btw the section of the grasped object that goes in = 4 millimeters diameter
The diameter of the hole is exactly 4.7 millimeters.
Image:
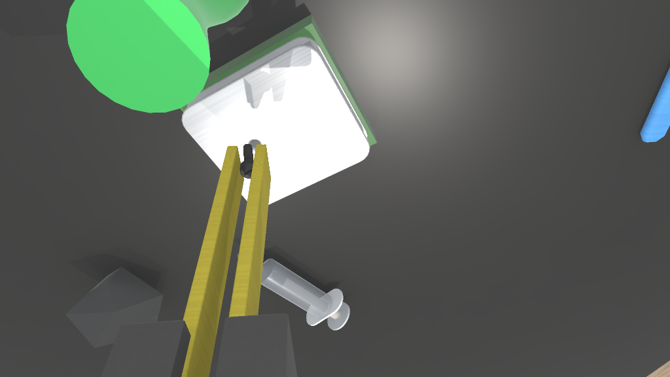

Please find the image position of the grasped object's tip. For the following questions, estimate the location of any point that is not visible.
(247, 147)

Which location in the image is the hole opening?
(255, 144)

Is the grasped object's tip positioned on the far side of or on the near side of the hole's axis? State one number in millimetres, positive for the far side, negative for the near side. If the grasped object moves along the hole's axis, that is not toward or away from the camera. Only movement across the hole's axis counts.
-8.9

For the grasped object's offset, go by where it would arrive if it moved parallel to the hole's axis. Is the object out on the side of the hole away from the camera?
No

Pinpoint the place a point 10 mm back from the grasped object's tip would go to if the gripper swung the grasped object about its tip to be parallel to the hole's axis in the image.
(245, 160)

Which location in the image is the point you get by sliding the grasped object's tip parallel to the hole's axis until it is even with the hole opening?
(251, 127)

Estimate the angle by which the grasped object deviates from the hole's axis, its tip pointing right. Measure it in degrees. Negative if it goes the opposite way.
-8

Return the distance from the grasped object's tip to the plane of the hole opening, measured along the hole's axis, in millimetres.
17.9

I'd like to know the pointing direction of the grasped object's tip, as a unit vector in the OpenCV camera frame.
[-0.21, -0.58, 0.79]
